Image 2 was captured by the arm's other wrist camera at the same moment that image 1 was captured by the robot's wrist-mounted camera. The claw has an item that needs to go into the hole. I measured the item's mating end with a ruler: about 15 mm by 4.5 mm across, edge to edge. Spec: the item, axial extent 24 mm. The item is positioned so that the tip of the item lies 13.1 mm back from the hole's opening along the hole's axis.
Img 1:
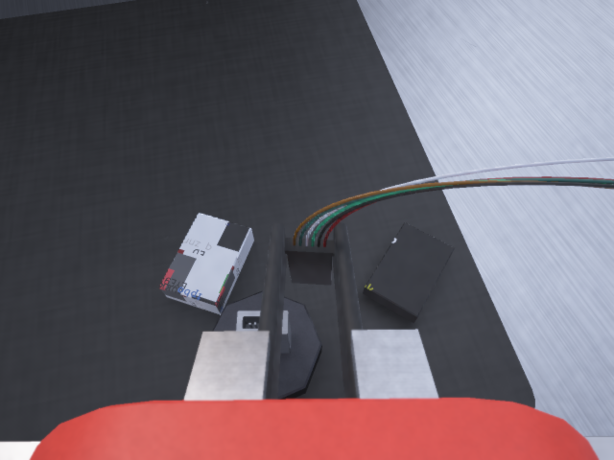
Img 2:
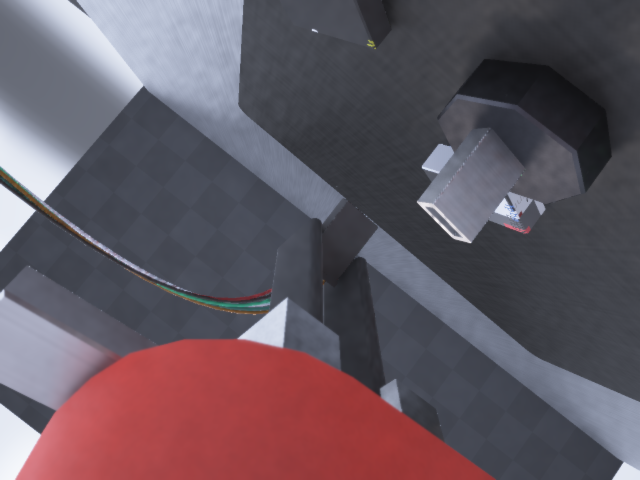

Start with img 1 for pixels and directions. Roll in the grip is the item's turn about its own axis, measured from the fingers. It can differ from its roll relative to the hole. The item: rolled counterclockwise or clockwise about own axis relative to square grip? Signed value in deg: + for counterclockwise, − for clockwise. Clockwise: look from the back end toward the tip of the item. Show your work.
Across its tip, its midline runs from [291, 277] to [331, 280]
Square in the fingers, that would run from [291, 279] to [331, 278]
So it's rolled about 5° clockwise
Final answer: -5
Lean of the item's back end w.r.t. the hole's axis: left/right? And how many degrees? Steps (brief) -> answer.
Tip at [311, 279]
20 mm back along its center line: [309, 252]
If it were straight, that would be at [311, 255]
The difference has a component of 1.0 px left
At about 2.97 px/mm, that's 1.0 / 2.97 = 0.3 mm
Its back end leans asin(0.3 / 20) = 1° that way, so its tip points right
Final answer: Left, 1 deg
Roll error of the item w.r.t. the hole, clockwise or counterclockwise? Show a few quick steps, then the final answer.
Across its tip, its midline runs from [291, 277] to [331, 280]
Matched to the hole, that would run from [291, 279] to [331, 278]
So it's rolled about 5° clockwise
Final answer: Clockwise
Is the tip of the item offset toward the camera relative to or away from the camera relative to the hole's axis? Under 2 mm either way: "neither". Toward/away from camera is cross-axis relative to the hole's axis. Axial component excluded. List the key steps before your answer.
Img 1: tip at [311, 279], hole at [262, 322]
Img 2: tip at [360, 212], hole at [443, 222]
Let g be the gap along the axis, d the offset away from img 1's camera, and s the offset to the right in img 1
s ≈ 20.9 mm
In img 1 it looks 9.0 mm out along the axis: 0.32 g + 0.93 d - 0.18 s = 9.0
In img 2 it looks 12.6 mm out along the axis: 0.96 g + 0.26 d - 0.11 s = 12.6
Solving: g = 13.0 mm, d = 9.2 mm
Final answer: Away
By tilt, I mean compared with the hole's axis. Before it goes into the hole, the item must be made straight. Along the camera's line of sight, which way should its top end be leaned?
Toward the camera
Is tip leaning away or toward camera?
toward
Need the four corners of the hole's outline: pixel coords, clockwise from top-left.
[242, 316], [282, 315], [282, 328], [241, 328]
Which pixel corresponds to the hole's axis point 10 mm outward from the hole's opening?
[259, 314]
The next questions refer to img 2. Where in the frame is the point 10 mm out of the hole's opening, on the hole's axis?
[425, 247]
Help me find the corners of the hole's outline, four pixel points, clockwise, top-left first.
[424, 206], [433, 207], [463, 238], [453, 235]
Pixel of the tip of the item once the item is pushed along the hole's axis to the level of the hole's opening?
[385, 181]
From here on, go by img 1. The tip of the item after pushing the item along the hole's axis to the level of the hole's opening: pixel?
[311, 291]
